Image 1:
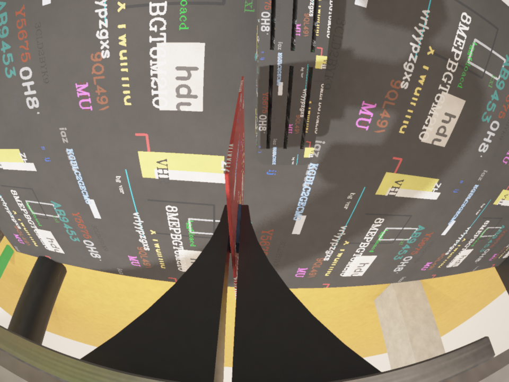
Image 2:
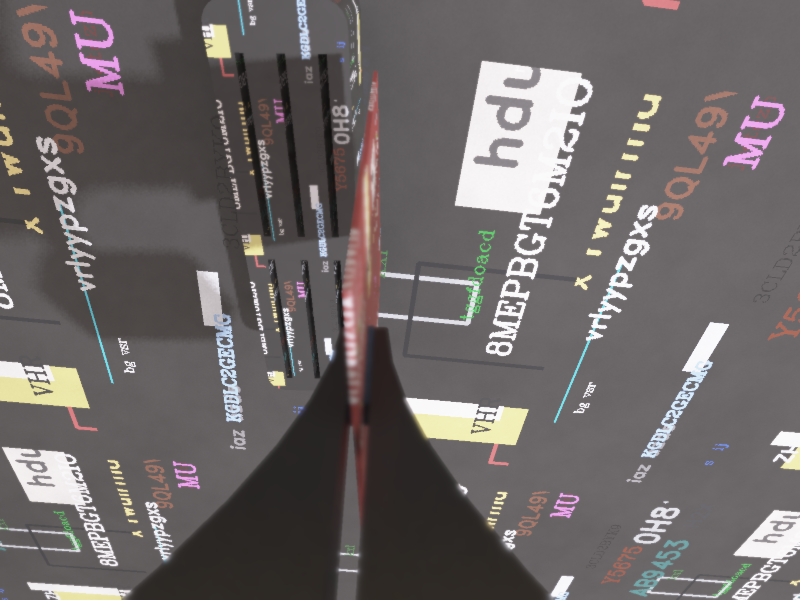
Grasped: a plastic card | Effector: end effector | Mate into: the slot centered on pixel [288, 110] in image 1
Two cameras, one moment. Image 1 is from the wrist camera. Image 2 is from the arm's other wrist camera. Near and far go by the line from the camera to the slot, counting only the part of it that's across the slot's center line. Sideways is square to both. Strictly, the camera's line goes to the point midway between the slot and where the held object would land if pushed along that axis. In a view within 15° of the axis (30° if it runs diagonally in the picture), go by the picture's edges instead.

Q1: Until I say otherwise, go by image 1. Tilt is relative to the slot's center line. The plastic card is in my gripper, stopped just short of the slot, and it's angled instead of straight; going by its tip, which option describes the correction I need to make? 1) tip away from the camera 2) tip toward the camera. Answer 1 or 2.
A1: 2
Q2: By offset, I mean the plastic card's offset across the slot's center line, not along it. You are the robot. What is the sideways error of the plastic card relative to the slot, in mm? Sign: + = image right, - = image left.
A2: -26 mm
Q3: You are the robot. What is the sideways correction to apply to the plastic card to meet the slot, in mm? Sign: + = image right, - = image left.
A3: +26 mm
